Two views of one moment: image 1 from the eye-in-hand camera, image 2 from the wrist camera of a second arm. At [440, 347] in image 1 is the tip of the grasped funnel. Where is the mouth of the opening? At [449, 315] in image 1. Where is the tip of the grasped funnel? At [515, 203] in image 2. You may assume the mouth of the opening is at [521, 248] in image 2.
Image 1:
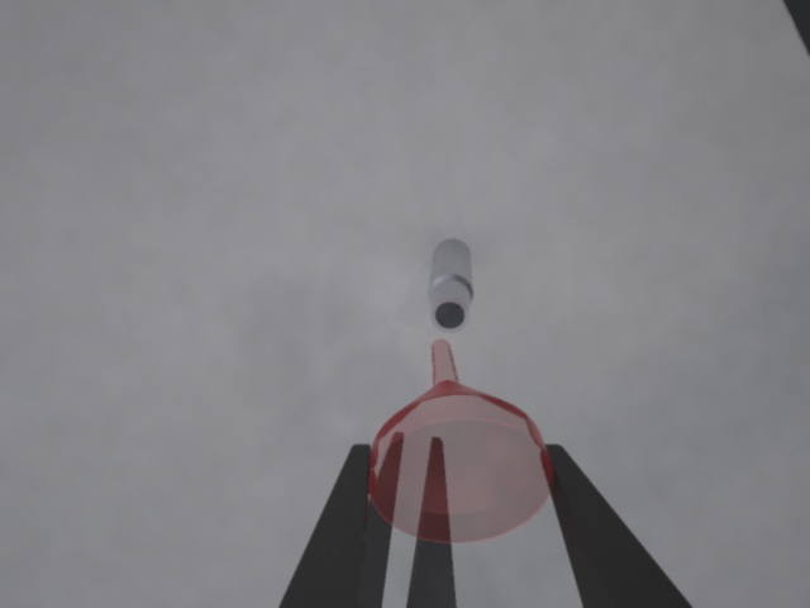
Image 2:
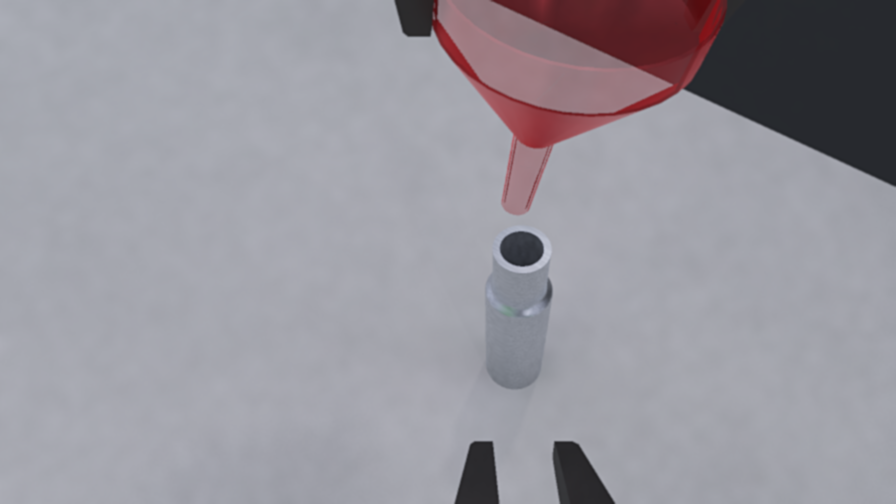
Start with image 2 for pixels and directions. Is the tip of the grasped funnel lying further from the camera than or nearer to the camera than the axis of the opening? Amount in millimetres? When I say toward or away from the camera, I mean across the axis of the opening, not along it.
3.2 mm nearer
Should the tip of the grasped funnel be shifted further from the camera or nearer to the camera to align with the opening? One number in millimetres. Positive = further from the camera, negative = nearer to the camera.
+3.2
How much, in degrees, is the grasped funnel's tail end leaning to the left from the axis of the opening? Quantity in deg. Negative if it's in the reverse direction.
-8
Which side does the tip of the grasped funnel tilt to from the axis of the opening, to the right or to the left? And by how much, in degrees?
8° left
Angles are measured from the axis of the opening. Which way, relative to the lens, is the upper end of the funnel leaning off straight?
Toward the lens
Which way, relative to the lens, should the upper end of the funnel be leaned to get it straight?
Away from the lens
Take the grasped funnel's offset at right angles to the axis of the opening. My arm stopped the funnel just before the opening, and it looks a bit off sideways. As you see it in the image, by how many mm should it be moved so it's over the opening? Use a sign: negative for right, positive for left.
-2.6 mm
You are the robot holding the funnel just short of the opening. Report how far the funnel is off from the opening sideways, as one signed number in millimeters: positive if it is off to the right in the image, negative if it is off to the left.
-2.6 mm
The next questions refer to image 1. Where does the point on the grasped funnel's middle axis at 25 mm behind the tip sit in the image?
[446, 384]
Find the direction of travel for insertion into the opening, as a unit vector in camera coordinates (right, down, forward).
[0.12, -0.41, 0.90]
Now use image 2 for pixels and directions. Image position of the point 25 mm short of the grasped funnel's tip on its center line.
[532, 143]
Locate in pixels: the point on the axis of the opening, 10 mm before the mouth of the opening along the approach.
[523, 229]
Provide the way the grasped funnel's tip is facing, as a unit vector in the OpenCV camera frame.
[-0.07, 0.53, 0.84]
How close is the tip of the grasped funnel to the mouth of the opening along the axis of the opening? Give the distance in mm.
26.0 mm
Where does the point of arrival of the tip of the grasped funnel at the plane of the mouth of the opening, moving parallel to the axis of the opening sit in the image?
[513, 256]
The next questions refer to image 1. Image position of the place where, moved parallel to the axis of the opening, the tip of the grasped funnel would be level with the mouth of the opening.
[442, 319]
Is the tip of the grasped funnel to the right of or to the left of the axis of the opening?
Left
